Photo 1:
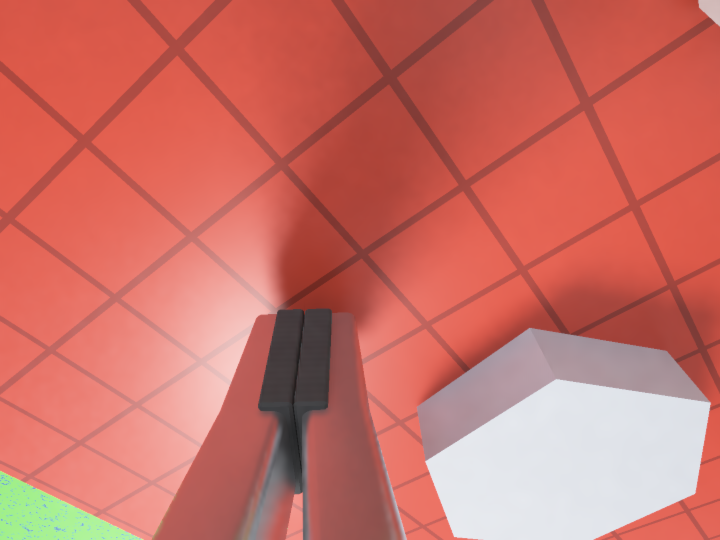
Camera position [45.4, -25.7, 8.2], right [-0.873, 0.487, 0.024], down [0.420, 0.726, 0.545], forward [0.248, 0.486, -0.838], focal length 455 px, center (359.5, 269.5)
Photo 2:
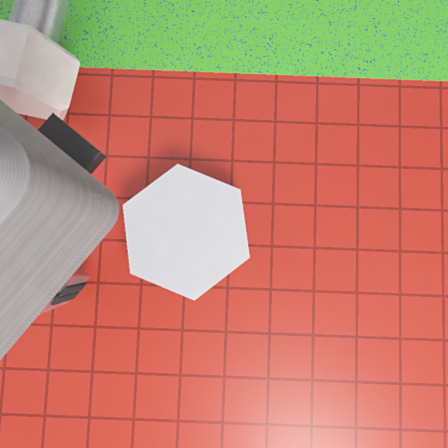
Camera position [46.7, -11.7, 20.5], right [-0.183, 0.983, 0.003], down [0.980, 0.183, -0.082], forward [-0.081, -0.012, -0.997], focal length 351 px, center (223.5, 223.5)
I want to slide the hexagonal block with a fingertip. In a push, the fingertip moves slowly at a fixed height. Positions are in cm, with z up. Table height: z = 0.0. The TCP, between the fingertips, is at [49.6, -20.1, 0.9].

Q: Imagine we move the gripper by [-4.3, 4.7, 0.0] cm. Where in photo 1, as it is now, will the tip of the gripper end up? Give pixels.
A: [563, 410]

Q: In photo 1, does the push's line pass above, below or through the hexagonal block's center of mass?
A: Above it

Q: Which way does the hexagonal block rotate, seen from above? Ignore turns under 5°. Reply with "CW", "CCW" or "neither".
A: CW
